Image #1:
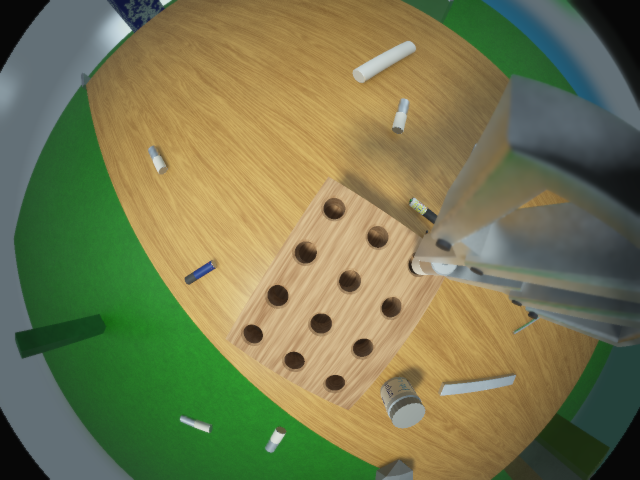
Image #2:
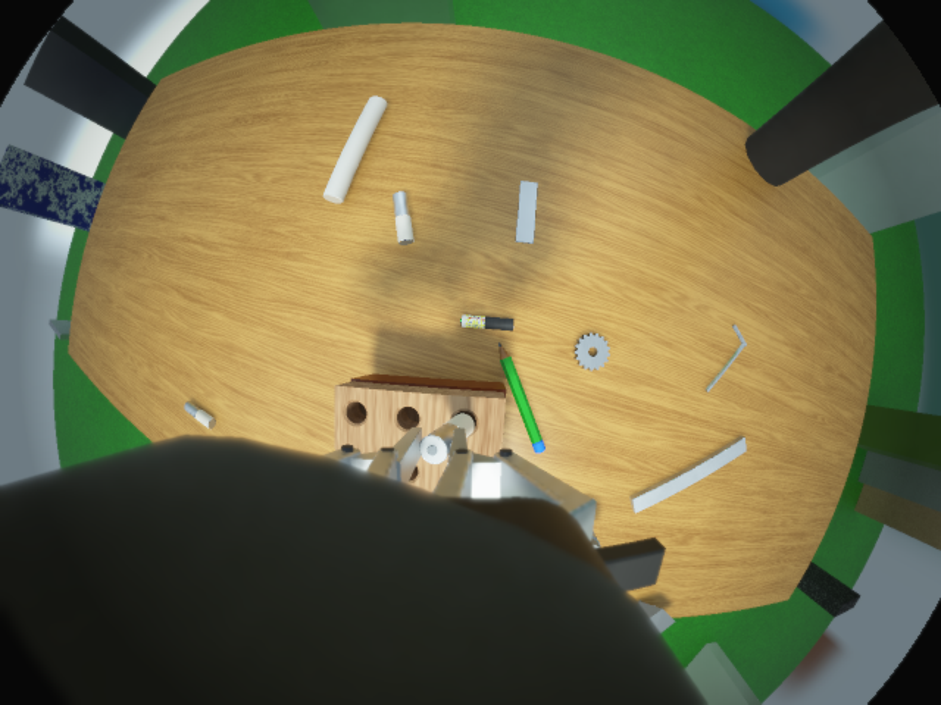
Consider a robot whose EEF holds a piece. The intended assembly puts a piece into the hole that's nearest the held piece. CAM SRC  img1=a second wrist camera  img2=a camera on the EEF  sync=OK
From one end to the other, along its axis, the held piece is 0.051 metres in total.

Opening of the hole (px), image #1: (419, 264)
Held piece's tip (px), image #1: (421, 264)
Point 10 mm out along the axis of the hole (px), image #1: (424, 264)
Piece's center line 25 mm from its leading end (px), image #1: (431, 262)
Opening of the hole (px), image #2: (464, 423)
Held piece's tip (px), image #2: (463, 424)
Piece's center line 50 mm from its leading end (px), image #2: (432, 450)
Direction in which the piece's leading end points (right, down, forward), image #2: [0.26, -0.03, 0.96]
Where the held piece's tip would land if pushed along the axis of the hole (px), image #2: (463, 423)
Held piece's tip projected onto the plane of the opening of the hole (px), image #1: (418, 264)
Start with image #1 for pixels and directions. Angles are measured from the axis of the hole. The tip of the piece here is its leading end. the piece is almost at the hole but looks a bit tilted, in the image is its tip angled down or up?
its tip is angled down.
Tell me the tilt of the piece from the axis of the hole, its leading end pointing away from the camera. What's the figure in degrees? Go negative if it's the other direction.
12
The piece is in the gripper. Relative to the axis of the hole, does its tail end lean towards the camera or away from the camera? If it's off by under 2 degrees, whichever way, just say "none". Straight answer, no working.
Towards
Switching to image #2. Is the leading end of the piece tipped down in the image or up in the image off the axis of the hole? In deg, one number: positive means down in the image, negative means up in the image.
-1
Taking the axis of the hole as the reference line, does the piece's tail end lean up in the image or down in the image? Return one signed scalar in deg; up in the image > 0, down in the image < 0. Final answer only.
-1
